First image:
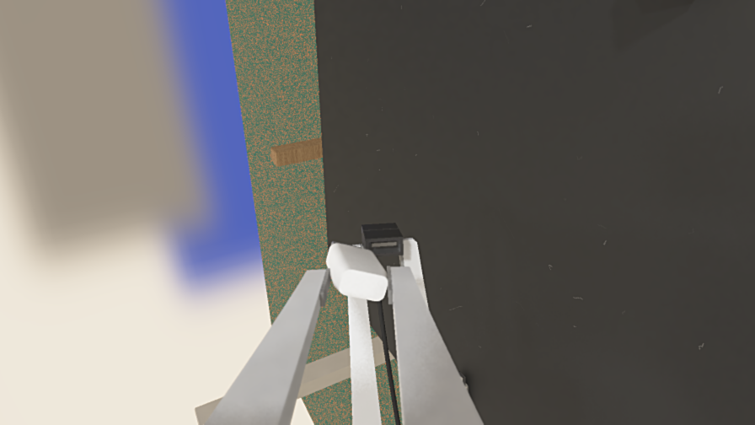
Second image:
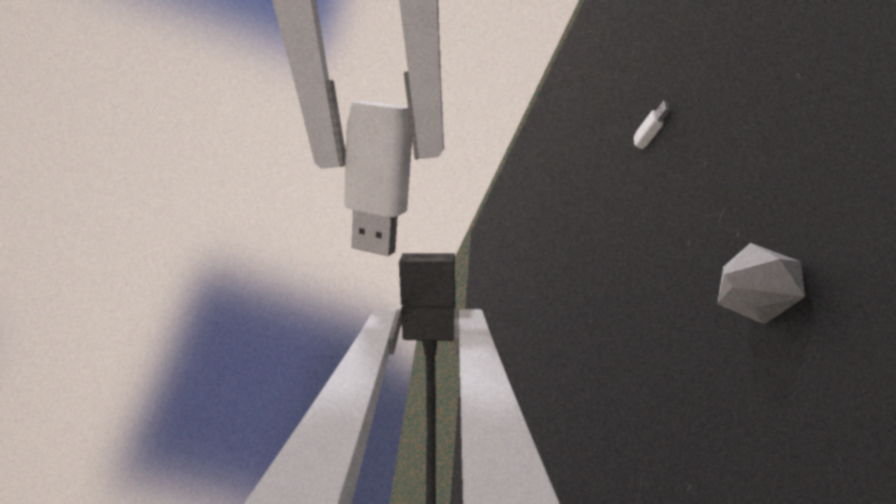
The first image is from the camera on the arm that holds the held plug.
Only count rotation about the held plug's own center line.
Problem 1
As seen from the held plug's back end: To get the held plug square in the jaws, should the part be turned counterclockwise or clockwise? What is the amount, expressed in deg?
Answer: counterclockwise, 18°
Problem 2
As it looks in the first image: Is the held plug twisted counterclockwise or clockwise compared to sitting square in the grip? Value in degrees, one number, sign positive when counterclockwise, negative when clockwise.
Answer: -18
